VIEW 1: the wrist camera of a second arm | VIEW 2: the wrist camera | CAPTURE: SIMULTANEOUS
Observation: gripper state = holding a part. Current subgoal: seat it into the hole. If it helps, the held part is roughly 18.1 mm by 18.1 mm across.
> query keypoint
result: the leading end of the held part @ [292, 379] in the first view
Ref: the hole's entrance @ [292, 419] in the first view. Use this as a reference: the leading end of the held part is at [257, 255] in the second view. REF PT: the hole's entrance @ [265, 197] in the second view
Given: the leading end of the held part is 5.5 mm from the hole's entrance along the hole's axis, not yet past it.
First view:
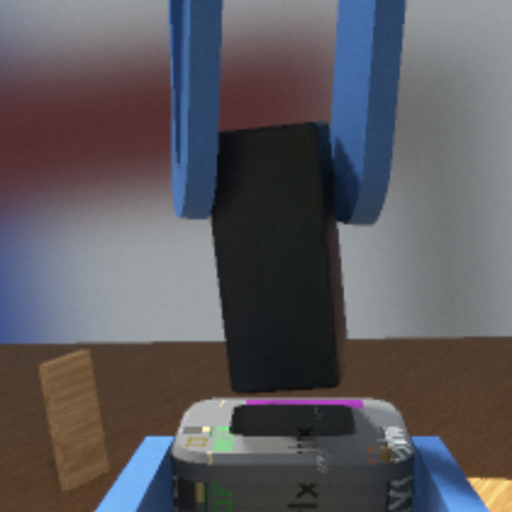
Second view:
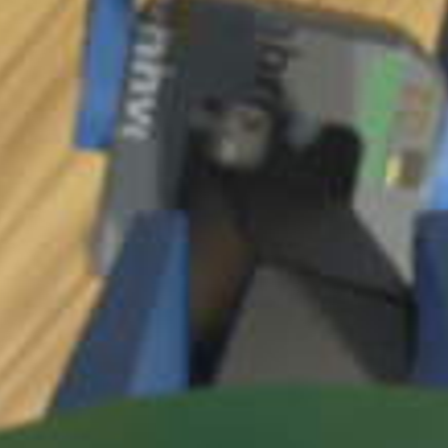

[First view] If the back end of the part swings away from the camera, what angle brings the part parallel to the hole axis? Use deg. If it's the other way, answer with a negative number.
0

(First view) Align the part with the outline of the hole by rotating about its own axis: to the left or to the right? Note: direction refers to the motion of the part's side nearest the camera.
Right

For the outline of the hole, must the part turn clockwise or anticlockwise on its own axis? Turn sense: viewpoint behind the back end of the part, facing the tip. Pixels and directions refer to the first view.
Anticlockwise

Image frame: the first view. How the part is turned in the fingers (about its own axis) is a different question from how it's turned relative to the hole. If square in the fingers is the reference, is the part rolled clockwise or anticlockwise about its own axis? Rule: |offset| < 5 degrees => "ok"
Clockwise

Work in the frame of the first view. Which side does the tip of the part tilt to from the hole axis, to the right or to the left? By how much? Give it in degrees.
Right, 6 degrees

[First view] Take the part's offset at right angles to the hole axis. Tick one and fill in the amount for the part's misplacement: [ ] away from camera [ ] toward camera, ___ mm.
Away from camera, 6 mm
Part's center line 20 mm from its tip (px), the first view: [280, 260]
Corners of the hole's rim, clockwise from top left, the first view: [234, 404], [351, 404], [357, 435], [227, 435]
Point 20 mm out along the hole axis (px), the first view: [292, 298]
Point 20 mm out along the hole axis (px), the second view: [272, 238]
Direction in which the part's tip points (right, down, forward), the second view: [-0.19, -0.28, 0.94]
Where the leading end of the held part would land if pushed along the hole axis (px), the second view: [255, 244]
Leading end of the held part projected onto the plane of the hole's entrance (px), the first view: [292, 411]

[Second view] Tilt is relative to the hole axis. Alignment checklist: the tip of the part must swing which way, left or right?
right

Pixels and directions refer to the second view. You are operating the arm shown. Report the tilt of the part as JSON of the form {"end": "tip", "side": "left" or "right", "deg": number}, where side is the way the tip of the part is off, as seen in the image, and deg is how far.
{"end": "tip", "side": "left", "deg": 6}

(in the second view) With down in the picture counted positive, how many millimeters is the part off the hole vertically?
6 mm

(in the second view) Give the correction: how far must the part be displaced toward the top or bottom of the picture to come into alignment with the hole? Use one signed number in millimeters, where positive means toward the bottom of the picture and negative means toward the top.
-6 mm
